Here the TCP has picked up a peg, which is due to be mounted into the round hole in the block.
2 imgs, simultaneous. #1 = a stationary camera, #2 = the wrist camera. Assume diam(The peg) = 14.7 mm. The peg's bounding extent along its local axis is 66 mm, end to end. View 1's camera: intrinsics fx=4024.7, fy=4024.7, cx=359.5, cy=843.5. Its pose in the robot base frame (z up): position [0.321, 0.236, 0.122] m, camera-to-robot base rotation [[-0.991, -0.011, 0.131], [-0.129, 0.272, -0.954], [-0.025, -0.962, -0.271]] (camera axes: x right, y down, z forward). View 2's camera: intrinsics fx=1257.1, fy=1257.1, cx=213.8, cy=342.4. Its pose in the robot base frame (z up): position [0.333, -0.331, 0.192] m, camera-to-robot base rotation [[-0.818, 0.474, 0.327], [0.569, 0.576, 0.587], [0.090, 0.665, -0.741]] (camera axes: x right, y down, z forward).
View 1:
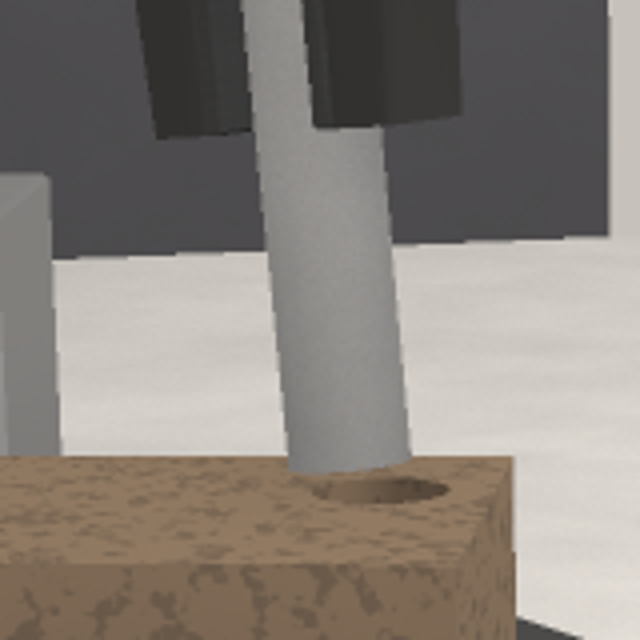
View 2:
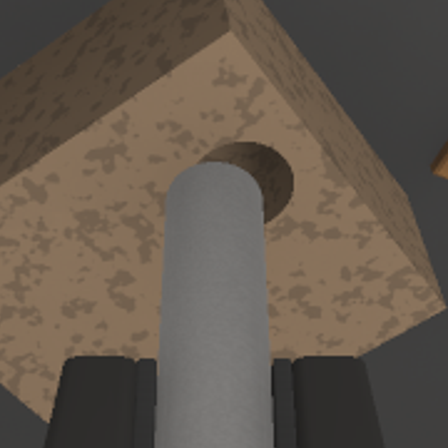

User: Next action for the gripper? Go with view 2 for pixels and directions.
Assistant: Tilt the peg's tail end 5° right, pivoting on its tip. Move the peg 4.4 mm right. Then push it straight in.
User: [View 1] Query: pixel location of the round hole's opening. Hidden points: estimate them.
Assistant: [380, 491]
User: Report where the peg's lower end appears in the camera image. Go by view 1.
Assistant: [350, 463]
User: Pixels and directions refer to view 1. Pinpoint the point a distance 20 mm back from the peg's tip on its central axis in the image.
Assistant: [333, 294]
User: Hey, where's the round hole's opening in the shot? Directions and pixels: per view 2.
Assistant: [240, 187]
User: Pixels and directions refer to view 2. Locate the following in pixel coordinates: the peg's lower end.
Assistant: [214, 202]
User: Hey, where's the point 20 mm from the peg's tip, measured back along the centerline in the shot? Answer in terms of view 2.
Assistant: [214, 286]
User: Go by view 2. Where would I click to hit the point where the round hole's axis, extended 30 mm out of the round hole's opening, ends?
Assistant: [264, 314]
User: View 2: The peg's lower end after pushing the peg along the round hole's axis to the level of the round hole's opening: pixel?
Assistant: [212, 191]
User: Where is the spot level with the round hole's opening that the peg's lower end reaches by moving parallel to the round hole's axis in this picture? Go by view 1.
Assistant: [350, 487]
